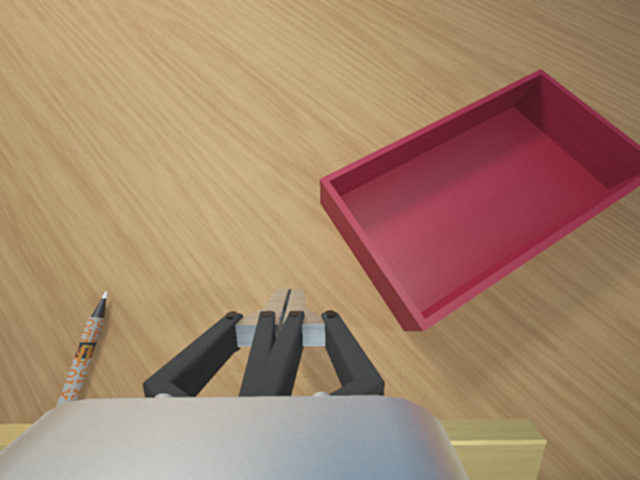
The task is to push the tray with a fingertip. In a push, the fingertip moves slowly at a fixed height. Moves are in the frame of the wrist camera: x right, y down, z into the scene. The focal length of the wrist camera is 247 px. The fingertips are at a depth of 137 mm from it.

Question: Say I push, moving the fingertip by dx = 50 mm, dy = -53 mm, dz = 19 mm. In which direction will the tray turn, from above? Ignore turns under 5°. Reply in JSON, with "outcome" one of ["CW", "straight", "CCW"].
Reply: {"outcome": "CW"}

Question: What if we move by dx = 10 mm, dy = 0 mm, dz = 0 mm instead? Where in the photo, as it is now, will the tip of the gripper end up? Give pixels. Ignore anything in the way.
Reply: (307, 297)
